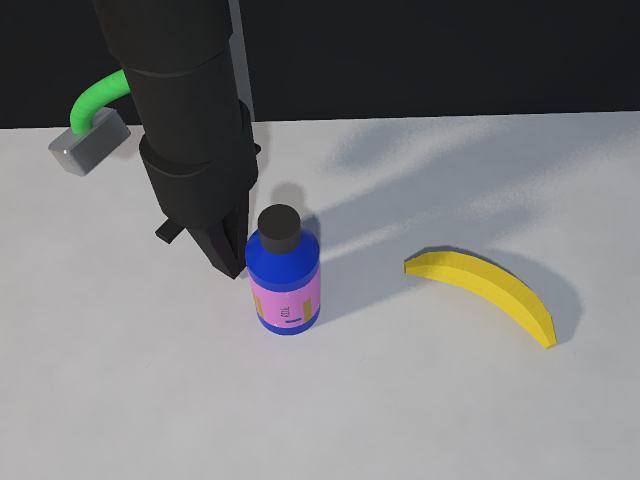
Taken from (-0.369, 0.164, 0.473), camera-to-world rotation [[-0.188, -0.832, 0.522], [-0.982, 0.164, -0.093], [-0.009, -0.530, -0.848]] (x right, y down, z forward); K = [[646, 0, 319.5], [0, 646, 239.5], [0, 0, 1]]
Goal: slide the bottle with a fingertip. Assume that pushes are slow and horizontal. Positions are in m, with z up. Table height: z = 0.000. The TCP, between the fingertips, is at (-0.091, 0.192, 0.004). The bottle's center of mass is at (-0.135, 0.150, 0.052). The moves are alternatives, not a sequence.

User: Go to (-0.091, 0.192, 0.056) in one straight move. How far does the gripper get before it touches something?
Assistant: All the way

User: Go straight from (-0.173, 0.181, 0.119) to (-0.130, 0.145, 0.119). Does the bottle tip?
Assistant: Yes
